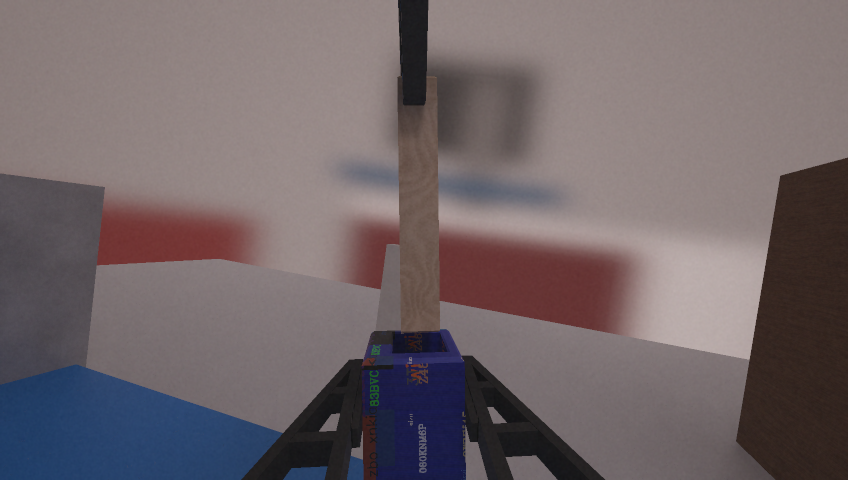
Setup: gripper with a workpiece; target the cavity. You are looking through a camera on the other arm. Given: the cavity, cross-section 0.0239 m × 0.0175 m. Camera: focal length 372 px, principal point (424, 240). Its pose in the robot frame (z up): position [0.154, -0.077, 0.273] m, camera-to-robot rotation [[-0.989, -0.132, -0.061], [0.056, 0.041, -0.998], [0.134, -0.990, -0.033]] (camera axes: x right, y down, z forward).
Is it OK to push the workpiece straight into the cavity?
Yes. It's lined up and straight, so push it straight in.

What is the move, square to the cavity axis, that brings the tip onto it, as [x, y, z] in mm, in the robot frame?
[0.3, 0.1, 0.0]

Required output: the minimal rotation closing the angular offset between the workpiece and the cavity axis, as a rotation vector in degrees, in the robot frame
[0, 0, 0]
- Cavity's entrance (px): (418, 341)
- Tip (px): (419, 325)
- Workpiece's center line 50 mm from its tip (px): (417, 179)
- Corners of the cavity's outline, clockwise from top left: (393, 332), (439, 331), (448, 351), (391, 353)
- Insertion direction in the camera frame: [0.01, 1.00, 0.02]
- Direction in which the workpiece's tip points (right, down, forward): [0.01, 1.00, 0.02]
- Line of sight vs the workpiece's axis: 76°
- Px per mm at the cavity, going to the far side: 0.8
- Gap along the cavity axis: 5.3 mm
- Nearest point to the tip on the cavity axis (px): (418, 325)
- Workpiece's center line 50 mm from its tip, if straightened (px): (417, 179)
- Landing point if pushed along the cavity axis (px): (419, 340)
